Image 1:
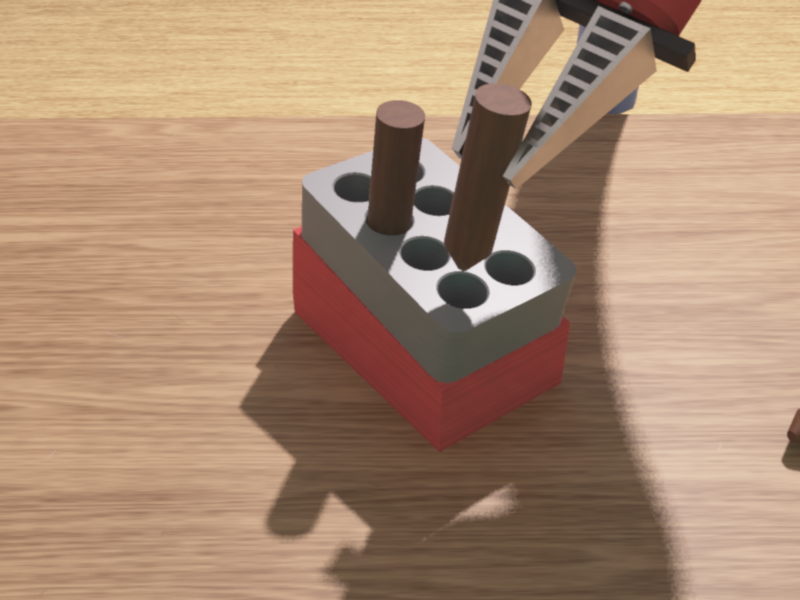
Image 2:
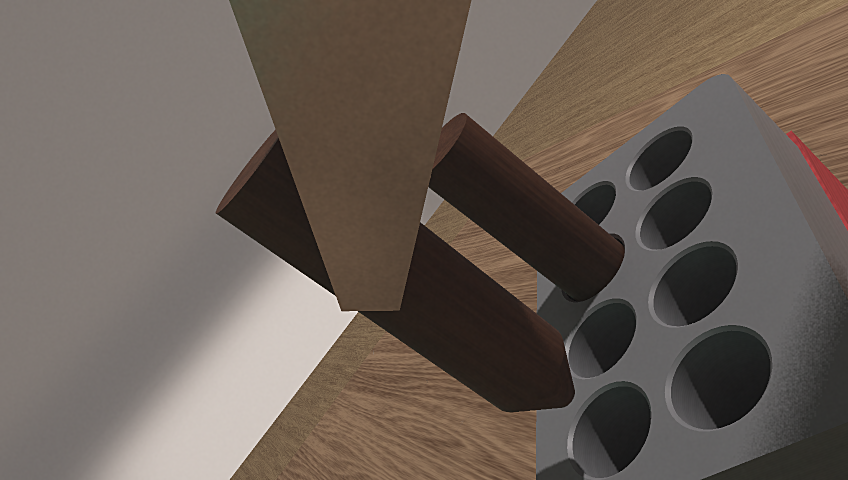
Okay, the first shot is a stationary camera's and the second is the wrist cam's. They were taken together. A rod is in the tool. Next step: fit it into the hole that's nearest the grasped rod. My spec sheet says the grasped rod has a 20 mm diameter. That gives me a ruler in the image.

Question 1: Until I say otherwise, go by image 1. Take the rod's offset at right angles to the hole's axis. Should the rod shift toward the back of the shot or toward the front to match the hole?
Toward the front
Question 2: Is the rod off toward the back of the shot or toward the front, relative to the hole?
Toward the back
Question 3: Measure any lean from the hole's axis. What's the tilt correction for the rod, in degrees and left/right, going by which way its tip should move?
2° right
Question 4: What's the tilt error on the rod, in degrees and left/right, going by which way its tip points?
2° left
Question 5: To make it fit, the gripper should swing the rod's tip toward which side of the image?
Right
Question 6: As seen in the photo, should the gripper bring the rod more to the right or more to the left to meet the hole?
It should bring it more to the right.
